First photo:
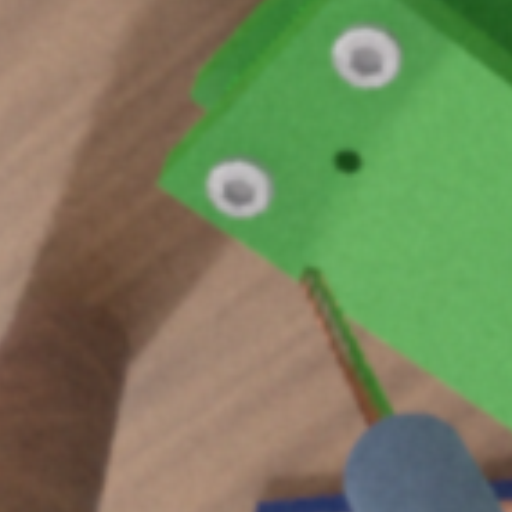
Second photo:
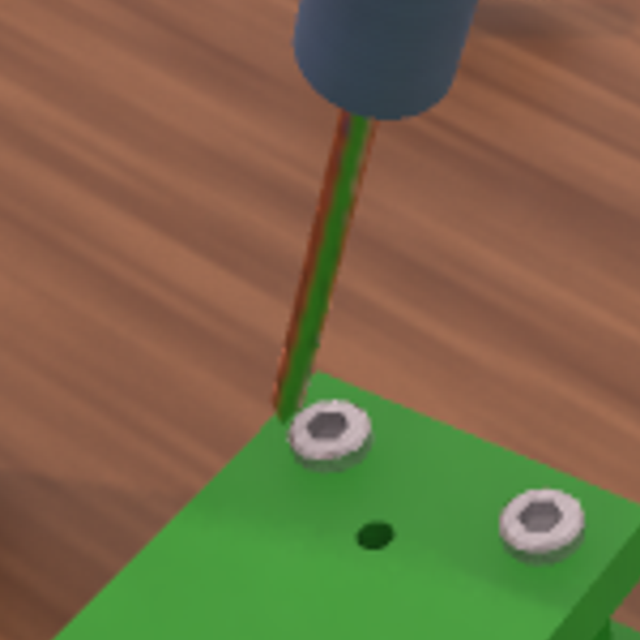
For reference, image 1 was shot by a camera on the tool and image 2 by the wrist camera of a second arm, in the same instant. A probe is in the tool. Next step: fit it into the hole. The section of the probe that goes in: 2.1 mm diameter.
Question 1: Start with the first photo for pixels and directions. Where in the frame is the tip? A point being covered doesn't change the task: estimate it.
(306, 267)

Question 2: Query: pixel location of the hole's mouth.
(347, 161)

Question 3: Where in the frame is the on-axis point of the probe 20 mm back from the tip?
(348, 354)

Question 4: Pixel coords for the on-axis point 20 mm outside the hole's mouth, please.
(317, 300)

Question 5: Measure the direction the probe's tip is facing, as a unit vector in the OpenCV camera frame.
[-0.27, -0.21, 0.94]

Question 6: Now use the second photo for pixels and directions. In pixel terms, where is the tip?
(281, 422)

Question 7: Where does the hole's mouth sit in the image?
(375, 535)

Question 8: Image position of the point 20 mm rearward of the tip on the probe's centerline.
(321, 264)

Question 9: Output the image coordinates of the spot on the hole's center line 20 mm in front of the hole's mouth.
(323, 324)

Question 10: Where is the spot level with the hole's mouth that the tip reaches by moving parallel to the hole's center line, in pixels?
(308, 519)

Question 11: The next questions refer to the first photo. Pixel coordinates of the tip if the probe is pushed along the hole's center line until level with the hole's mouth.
(321, 202)

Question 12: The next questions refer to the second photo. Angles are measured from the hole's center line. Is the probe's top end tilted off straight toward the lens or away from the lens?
Toward the lens, 20.4 degrees.

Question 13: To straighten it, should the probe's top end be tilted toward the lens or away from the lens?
Away from the lens, 20.4 degrees.

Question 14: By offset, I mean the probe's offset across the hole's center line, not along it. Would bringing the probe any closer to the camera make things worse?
No

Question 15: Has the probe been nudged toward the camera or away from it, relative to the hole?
Away from it

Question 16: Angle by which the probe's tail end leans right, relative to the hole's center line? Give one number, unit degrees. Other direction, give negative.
13.9

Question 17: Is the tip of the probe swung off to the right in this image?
No.

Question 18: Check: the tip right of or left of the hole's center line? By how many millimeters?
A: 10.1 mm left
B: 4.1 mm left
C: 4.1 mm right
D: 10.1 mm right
B

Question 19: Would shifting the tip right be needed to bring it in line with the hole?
yes

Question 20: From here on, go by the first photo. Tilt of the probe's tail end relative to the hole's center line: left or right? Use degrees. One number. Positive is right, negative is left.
13.5

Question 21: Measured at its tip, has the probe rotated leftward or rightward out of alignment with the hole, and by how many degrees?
Leftward, 13.5°
